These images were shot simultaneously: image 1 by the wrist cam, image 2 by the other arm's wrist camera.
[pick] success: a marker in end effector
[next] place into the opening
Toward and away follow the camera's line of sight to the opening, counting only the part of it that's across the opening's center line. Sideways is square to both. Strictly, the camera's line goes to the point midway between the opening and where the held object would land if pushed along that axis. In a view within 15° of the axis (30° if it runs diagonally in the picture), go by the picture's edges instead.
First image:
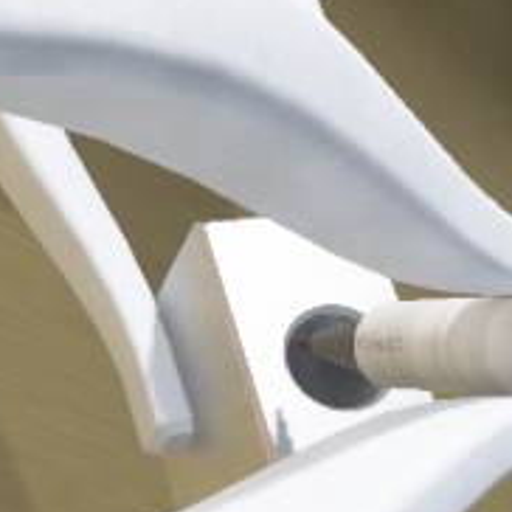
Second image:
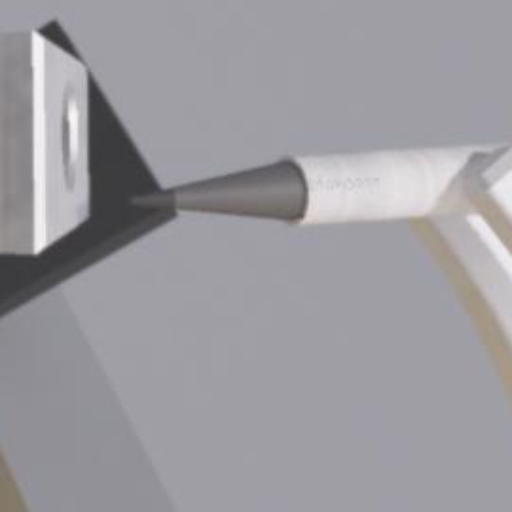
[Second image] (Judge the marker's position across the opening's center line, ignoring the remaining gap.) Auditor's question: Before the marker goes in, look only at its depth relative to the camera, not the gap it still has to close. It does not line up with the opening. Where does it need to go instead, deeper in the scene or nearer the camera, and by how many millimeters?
Nearer the camera, 0.9 mm
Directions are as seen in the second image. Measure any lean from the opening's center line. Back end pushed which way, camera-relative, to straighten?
Toward the camera.
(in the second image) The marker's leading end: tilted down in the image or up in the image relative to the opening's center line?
Down
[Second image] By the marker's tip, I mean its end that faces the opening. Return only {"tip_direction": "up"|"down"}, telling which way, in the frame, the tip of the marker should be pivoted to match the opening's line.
{"tip_direction": "up"}
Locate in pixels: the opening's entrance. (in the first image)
(340, 357)
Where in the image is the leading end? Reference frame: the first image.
(299, 344)
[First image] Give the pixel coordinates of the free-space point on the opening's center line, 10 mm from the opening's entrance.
(360, 332)
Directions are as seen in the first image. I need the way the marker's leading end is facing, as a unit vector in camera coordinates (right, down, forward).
[-0.62, 0.03, 0.79]
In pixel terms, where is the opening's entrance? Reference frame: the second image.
(70, 136)
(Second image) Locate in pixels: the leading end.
(130, 200)
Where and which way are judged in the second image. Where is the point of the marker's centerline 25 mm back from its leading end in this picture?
(261, 192)
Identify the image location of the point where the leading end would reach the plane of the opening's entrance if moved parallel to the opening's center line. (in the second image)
(71, 200)
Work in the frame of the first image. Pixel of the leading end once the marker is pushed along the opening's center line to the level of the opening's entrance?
(280, 370)
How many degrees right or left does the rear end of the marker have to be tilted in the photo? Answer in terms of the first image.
22° left.
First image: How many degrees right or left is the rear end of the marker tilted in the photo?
22° right.
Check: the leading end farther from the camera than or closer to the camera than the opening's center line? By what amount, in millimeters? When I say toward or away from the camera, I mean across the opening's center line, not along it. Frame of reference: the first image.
9.2 mm closer
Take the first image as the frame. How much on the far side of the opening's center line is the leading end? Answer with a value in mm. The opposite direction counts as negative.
-9.2
